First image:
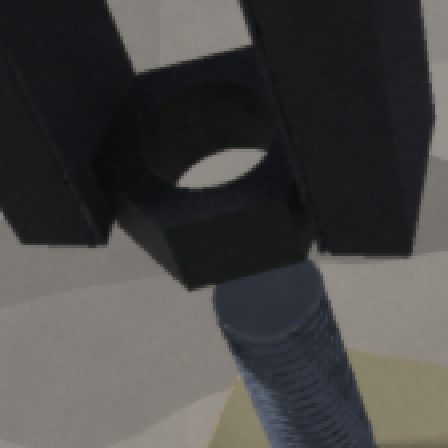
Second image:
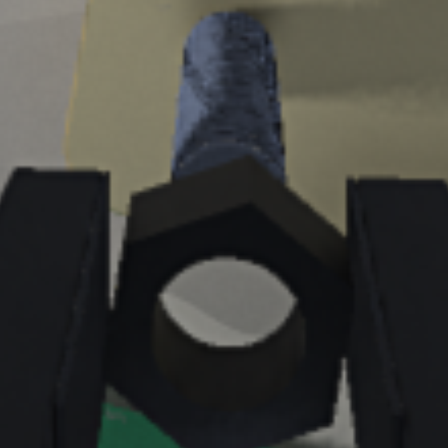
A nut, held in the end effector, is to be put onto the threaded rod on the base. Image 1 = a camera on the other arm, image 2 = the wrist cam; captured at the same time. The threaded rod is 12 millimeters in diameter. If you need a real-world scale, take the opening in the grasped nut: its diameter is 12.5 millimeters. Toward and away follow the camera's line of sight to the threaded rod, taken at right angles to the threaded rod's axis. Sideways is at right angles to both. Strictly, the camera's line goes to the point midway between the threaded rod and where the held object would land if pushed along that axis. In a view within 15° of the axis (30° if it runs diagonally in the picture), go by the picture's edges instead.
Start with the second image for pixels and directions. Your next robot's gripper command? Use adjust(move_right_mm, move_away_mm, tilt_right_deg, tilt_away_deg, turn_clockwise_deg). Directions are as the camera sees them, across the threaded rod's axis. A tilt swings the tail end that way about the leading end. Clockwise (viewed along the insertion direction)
adjust(0.0, 0.0, 0, 0, 0)
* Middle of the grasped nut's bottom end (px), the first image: (233, 199)
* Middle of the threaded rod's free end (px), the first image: (266, 289)
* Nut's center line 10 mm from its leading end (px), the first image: (208, 134)
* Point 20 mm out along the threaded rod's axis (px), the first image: (222, 172)
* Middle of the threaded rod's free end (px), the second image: (228, 201)
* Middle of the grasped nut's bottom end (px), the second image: (227, 276)
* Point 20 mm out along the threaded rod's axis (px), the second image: (227, 300)
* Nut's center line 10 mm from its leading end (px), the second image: (227, 333)
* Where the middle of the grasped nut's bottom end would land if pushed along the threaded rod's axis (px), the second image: (228, 201)
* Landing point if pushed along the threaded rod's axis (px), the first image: (266, 289)
